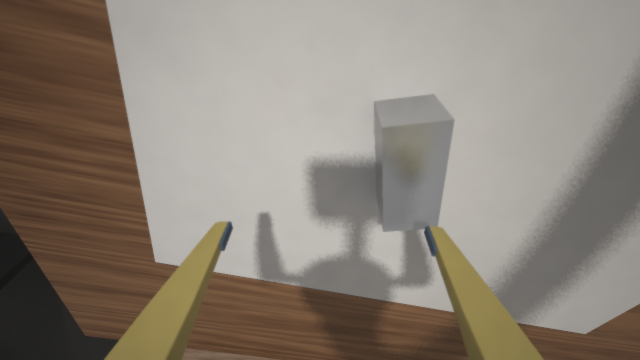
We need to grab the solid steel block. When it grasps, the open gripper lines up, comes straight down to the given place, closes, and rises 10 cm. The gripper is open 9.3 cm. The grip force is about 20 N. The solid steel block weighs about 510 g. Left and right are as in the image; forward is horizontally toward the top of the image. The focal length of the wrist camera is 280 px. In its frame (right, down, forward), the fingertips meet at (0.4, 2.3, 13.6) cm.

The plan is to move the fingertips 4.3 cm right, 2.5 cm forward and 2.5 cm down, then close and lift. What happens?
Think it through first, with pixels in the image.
Open fingertips: (322, 155) and (511, 158)
Their height above the table: 2.6 cm
Way in: clear.
The fingers overlap it by 0.5 cm from their tips.
Width at the pads: 3.1 cm
Once gripped, the pads press on it about 5° from head-on.
Weight: about 510 g
Center of mass: (406, 167), 1.4 cm horizontally from the middle of where it's gripped
The pads can hold that.
Answer: It's held firmly, and lifts cleanly.
